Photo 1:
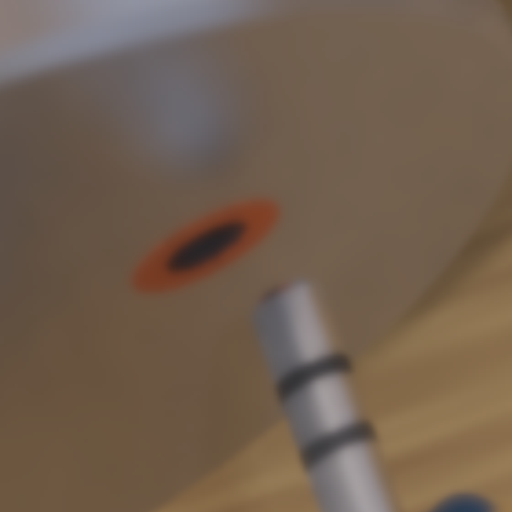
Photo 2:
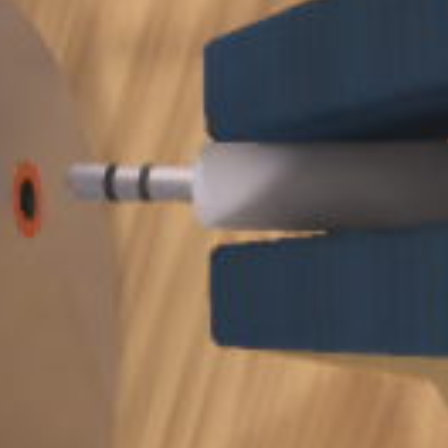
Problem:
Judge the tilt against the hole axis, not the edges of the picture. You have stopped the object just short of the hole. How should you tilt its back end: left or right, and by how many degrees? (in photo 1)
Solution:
Right, 6.1°
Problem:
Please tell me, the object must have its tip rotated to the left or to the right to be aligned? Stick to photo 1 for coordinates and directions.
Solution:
To the left.
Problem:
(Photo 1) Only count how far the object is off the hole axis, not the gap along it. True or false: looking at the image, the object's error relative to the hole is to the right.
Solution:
True
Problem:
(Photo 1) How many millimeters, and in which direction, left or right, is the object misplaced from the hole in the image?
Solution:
2 mm, right
